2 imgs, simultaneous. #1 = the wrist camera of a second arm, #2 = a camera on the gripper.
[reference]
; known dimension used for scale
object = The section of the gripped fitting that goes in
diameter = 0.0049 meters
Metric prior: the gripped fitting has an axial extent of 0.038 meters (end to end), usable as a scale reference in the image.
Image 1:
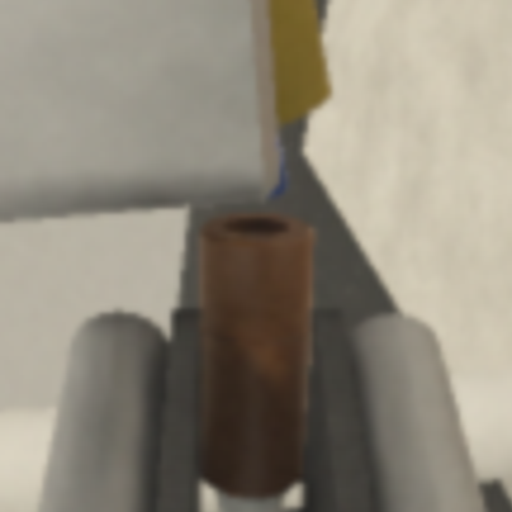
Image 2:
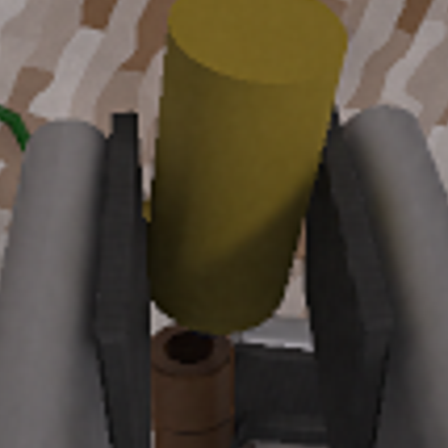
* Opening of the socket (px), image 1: [256, 226]
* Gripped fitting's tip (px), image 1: [259, 190]
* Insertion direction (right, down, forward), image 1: [-0.01, 0.95, 0.33]
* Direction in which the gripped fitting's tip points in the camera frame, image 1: [0.21, 0.87, 0.44]
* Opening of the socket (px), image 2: [189, 347]
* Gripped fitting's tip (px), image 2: [206, 320]
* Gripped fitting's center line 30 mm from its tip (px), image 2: [245, 106]
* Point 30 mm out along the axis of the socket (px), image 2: [176, 102]
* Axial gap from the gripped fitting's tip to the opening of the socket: 3.6 mm
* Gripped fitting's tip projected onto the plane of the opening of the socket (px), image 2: [207, 345]
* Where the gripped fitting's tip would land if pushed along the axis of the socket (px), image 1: [258, 232]

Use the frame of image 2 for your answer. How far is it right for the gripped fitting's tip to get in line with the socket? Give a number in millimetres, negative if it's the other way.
-2.1

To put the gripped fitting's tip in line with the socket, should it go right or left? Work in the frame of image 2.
Left

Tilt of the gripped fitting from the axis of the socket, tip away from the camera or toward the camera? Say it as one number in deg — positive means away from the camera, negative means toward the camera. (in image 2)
13

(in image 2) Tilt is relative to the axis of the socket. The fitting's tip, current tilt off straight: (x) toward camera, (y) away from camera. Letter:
y

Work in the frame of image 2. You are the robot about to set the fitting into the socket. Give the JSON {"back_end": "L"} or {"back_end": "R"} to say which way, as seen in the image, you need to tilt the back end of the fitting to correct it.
{"back_end": "L"}

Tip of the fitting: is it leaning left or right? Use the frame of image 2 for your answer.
Left.

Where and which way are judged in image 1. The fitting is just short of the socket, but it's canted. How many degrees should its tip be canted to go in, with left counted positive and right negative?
+12°

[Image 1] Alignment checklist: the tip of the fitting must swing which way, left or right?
left
